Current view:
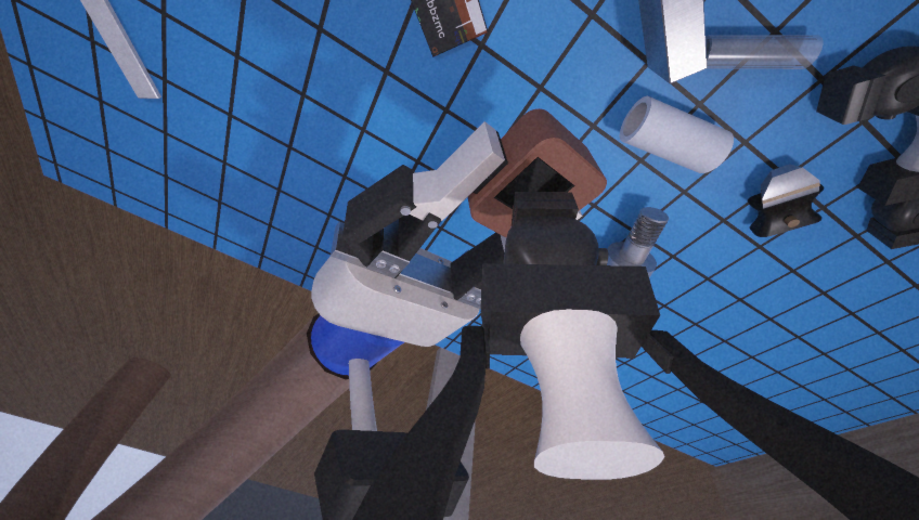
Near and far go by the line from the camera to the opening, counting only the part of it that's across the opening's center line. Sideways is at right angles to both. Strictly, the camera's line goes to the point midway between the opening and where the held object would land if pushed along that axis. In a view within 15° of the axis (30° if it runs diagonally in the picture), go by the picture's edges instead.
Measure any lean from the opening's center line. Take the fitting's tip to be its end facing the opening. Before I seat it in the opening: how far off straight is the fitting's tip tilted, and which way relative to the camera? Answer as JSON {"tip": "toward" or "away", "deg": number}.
{"tip": "away", "deg": 10.7}
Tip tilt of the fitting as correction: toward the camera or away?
As correction, the tip should be tilted 10.7° toward the camera.
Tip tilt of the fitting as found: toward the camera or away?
As found, the tip is tilted 10.7° away from the camera.
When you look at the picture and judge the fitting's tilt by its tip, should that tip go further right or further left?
The tip should go further left.
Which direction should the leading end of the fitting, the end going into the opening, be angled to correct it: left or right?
left
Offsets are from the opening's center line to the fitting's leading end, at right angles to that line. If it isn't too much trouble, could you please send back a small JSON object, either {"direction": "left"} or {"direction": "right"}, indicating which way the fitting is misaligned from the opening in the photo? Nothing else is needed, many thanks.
{"direction": "left"}
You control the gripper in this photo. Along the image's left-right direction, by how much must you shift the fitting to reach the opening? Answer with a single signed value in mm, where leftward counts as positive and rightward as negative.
-1 mm
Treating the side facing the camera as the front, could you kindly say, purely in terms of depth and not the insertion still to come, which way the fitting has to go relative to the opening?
Toward the front
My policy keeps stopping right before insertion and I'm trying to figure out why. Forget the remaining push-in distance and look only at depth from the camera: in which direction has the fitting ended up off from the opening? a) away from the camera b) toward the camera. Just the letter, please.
a
